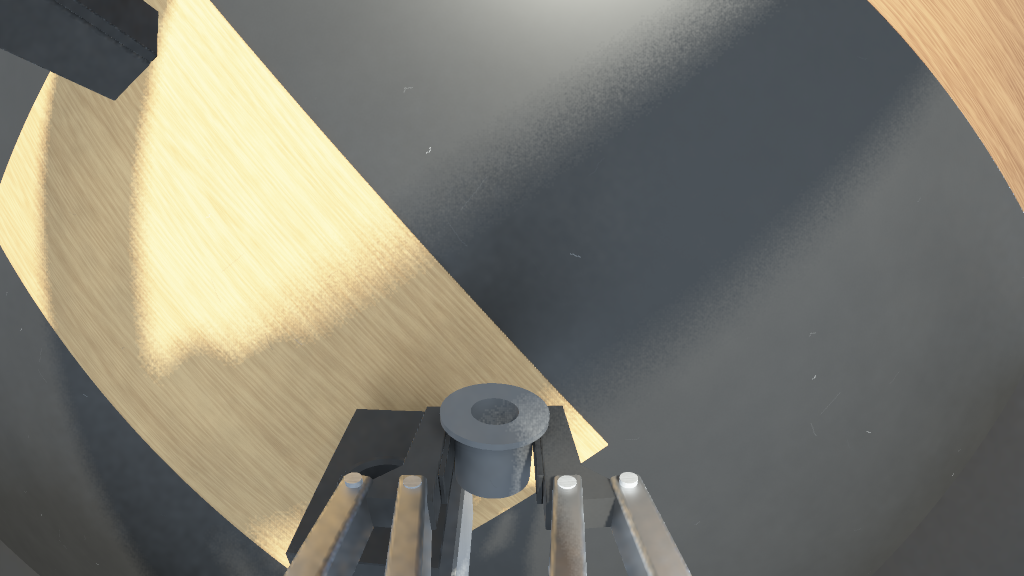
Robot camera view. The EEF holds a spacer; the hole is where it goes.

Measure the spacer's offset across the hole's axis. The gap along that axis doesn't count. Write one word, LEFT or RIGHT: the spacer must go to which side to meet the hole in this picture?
LEFT

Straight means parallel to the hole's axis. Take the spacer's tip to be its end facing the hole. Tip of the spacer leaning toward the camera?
No

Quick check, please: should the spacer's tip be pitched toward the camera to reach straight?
Yes

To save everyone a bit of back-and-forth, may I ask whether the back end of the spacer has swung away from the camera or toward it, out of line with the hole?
Toward

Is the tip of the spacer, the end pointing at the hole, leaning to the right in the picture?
No

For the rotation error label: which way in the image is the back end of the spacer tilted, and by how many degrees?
Right, 2°

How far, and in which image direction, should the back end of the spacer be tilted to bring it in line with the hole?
2° to the left
